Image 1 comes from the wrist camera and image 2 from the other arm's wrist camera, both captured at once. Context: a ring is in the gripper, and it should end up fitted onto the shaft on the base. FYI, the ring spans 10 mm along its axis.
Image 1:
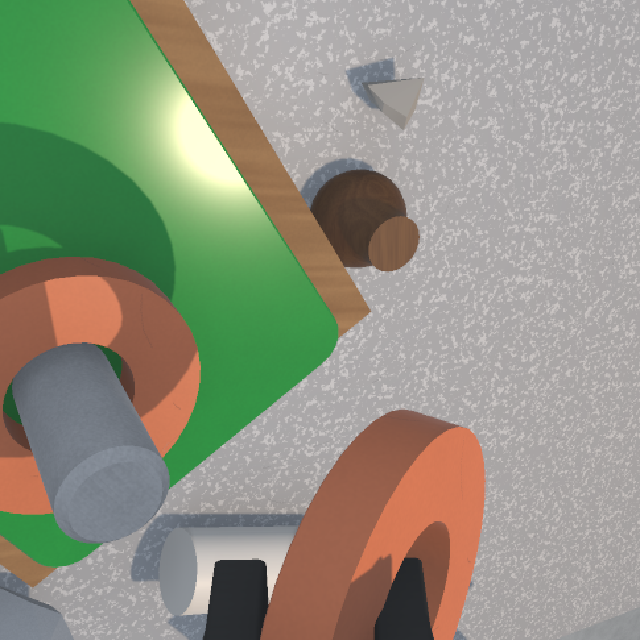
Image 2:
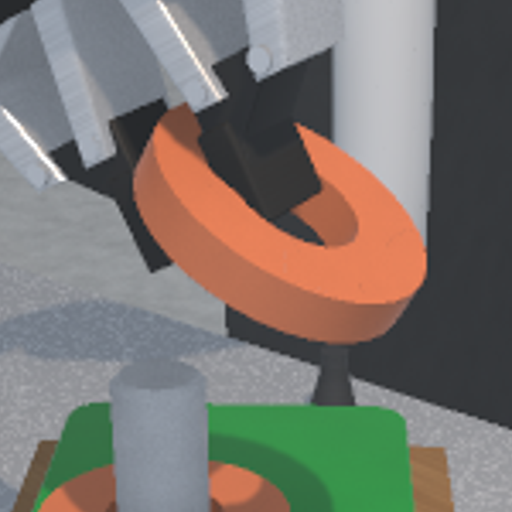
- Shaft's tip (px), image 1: (116, 502)
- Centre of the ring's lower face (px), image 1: (357, 583)
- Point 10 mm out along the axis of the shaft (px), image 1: (132, 538)
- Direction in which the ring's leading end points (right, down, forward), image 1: [-0.85, -0.19, 0.49]
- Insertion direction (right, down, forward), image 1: [-0.47, -0.38, 0.80]
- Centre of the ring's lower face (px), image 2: (271, 238)
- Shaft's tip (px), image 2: (157, 373)
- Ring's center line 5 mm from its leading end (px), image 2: (282, 218)
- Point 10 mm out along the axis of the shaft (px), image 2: (155, 330)
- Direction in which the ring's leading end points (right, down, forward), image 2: [-0.45, 0.62, 0.64]
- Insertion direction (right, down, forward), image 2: [0.00, 0.86, 0.52]
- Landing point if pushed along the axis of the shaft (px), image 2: (271, 405)
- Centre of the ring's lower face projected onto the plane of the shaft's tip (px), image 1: (265, 456)
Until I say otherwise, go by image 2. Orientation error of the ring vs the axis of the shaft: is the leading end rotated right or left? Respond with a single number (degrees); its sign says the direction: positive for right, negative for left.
-26
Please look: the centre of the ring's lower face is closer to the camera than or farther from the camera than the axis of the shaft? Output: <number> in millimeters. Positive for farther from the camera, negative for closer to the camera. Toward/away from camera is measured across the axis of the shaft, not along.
-17.3
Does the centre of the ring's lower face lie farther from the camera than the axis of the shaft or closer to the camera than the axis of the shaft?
Closer
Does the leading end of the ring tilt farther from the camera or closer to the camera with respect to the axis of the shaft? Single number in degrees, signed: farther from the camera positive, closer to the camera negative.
16
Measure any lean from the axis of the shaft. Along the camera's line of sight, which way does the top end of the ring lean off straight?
Toward the camera
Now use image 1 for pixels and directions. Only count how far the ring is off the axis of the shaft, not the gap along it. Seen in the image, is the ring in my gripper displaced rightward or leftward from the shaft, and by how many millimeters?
Rightward, 27.5 mm
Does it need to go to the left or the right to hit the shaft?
left
